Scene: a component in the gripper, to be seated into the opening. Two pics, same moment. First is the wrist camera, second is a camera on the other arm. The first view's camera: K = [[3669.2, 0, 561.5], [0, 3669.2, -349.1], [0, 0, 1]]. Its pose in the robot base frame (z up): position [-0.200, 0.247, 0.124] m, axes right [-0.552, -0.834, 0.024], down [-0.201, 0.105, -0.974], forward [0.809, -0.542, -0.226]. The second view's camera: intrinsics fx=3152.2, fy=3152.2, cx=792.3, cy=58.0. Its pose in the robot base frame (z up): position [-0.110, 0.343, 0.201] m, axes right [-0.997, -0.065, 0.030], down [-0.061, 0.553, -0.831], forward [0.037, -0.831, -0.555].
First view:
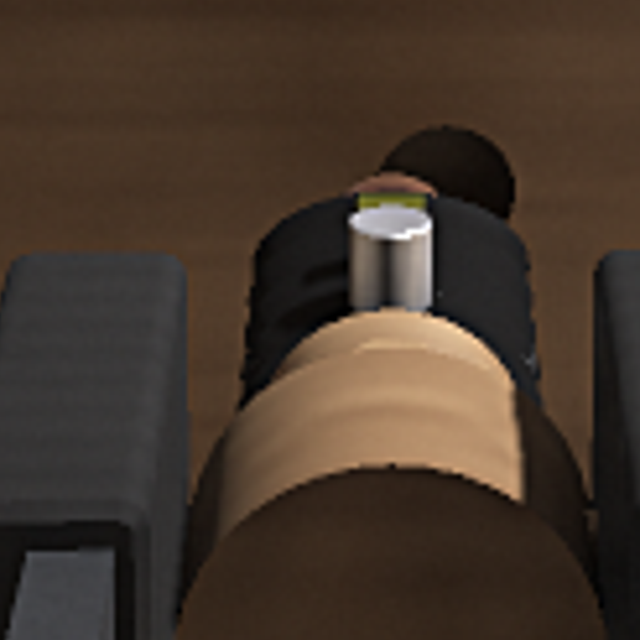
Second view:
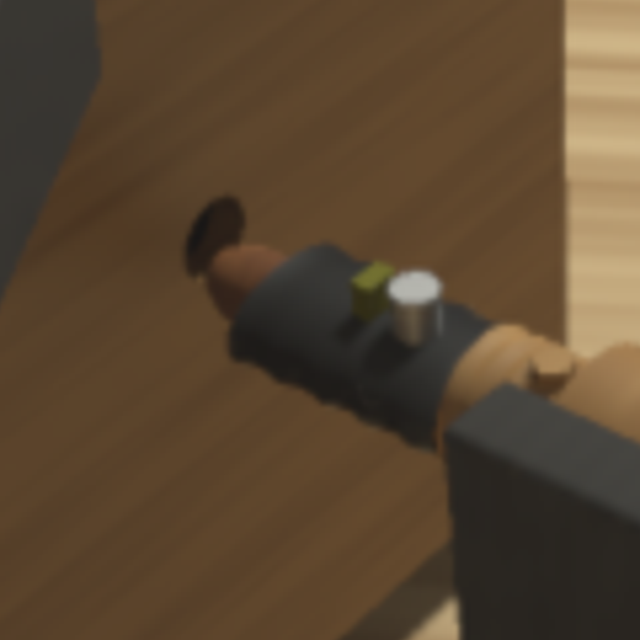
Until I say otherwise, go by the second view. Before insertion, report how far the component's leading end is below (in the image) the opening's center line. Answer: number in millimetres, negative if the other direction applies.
2.0
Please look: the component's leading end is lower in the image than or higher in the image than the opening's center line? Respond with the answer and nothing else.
lower
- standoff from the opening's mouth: 3.4 mm
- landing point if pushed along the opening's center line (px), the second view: (189, 257)
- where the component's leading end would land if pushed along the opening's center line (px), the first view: (388, 193)
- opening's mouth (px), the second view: (214, 238)
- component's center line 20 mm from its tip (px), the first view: (390, 389)
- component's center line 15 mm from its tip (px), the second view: (380, 347)
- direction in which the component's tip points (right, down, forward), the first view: [-0.05, -0.21, 0.98]
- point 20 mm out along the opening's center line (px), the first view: (467, 363)
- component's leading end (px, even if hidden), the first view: (390, 219)
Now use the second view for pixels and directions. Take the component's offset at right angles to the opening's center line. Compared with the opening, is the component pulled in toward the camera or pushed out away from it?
Pulled in
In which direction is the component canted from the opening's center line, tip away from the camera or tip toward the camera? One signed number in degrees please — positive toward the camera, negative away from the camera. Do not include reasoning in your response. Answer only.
-2
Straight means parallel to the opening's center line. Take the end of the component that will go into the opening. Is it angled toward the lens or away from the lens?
Away from the lens
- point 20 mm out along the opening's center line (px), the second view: (426, 335)
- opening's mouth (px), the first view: (445, 192)
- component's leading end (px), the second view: (224, 273)
